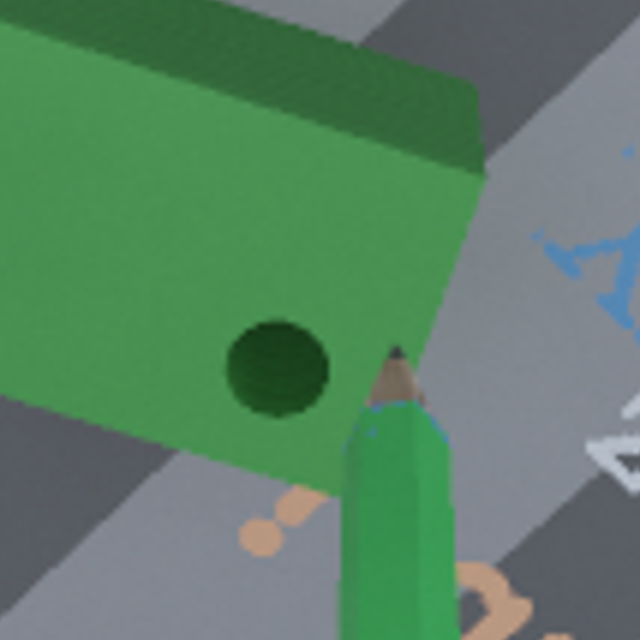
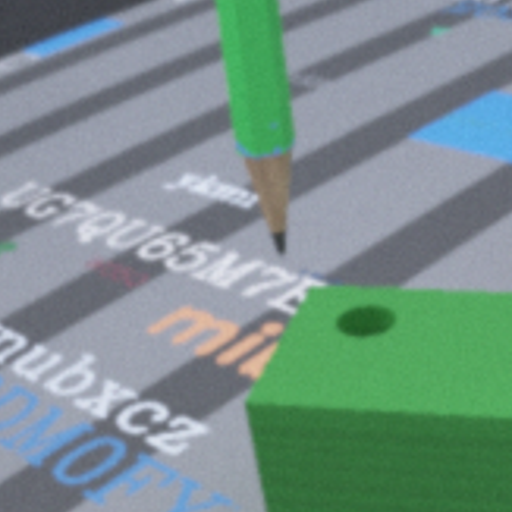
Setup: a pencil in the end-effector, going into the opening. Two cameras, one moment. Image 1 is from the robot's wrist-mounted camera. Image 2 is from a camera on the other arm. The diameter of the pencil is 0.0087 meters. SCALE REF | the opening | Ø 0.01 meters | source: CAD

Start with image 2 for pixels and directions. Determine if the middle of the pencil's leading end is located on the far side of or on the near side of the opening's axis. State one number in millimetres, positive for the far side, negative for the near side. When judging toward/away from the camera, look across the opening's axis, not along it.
-9.4
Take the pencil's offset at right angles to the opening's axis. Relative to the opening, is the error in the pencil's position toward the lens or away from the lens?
Toward the lens
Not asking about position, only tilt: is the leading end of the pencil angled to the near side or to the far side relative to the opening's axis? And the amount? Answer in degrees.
Near side, 5 deg
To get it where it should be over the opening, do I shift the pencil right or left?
right
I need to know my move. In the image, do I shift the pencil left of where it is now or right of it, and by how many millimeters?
Right of it, 11.6 mm
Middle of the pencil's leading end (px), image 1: [395, 348]
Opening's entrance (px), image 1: [277, 369]
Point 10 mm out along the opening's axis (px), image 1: [271, 411]
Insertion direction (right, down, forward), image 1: [0.00, -0.30, 0.95]
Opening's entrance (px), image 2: [366, 320]
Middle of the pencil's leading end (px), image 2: [281, 255]
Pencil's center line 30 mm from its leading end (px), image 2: [254, 58]
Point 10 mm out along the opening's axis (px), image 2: [359, 266]
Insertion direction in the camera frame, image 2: [0.04, 0.86, 0.51]
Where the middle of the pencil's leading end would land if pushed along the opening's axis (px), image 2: [298, 361]
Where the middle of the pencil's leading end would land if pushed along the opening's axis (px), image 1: [396, 274]
